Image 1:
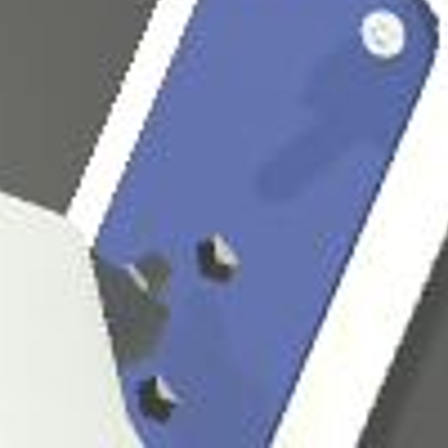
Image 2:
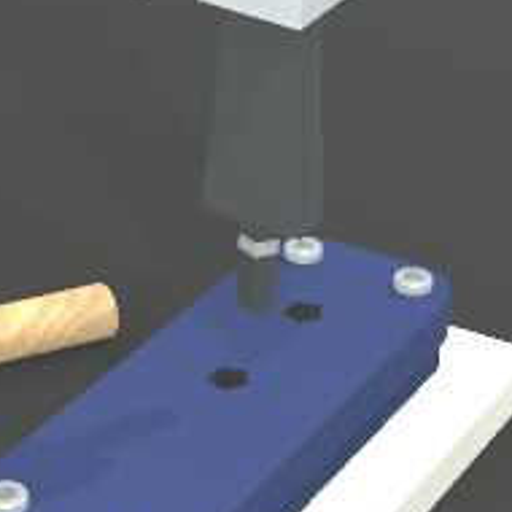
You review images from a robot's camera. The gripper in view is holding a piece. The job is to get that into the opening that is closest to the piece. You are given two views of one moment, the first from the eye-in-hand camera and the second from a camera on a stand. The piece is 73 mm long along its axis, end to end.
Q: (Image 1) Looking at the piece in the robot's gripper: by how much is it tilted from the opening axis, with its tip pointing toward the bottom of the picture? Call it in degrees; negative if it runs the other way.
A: 3.2
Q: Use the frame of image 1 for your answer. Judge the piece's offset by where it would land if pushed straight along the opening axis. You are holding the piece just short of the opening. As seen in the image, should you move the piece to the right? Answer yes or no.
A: Yes
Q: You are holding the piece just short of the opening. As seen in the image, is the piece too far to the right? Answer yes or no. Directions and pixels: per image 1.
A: No
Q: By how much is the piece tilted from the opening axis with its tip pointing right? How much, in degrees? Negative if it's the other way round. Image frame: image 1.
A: 2.5
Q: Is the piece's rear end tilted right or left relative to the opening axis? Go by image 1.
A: Left
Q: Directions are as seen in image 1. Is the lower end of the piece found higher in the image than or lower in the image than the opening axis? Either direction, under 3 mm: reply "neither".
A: neither
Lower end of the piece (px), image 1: (158, 270)
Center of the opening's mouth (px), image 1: (215, 259)
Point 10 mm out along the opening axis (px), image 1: (186, 284)
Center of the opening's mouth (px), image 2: (229, 378)
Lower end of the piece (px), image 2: (256, 307)
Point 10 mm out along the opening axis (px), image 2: (229, 304)
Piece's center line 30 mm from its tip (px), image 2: (269, 69)
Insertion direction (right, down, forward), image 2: [-0.03, 0.84, 0.54]
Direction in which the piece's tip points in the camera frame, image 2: [-0.07, 0.80, 0.59]
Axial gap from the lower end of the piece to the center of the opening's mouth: 10.5 mm
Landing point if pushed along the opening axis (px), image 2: (255, 384)
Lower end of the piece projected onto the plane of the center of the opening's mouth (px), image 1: (189, 244)
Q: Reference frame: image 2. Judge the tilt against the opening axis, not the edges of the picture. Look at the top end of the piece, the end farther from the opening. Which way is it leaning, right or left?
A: Right
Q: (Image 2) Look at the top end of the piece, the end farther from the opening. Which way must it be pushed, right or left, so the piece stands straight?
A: Left
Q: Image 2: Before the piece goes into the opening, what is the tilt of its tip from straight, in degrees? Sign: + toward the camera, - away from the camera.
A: -3.4°
